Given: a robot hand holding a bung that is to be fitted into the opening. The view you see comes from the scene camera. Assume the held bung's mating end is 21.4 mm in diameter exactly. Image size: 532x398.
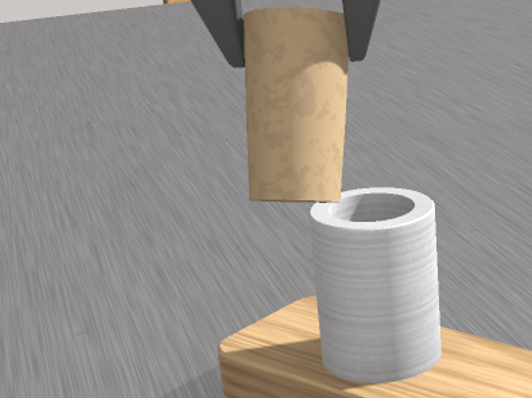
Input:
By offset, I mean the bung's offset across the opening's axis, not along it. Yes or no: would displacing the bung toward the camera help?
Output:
No

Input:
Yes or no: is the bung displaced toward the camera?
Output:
Yes

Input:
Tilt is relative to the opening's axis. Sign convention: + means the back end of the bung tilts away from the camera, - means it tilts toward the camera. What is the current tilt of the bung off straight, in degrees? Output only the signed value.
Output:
+20

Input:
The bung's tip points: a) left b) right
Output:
a

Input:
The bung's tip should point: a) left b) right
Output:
b

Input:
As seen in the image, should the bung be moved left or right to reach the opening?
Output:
Right

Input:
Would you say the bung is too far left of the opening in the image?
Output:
Yes

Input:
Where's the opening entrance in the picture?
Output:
(371, 207)

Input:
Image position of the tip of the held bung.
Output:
(294, 201)

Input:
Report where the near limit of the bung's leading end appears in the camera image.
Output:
(294, 200)

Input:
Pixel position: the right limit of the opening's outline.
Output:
(414, 203)

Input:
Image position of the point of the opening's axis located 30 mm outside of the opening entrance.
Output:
(363, 89)

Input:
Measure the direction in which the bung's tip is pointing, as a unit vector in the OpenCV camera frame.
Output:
[-0.02, 1.00, 0.07]

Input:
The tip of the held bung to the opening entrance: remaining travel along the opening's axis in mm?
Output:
15.7 mm

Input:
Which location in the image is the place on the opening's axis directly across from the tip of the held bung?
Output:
(367, 146)

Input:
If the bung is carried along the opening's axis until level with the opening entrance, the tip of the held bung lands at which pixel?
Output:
(301, 268)
